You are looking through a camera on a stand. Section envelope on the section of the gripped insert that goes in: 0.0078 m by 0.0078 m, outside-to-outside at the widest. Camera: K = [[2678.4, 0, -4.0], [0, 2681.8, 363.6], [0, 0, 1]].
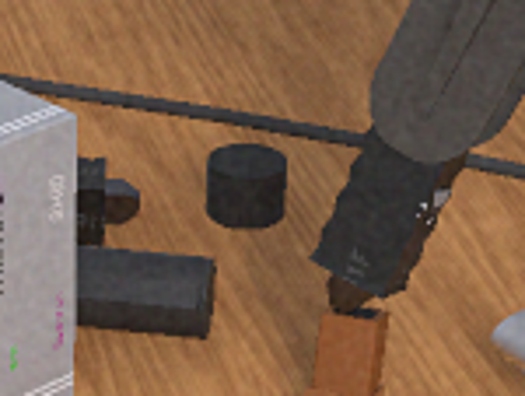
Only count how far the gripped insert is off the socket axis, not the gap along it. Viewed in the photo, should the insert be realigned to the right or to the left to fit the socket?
Right
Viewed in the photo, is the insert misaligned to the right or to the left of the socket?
Left
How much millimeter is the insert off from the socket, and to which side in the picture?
2.8 mm to the left
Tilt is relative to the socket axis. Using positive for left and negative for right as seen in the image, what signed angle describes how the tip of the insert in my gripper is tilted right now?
17°
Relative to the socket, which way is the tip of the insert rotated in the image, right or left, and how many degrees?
Left, 17 degrees
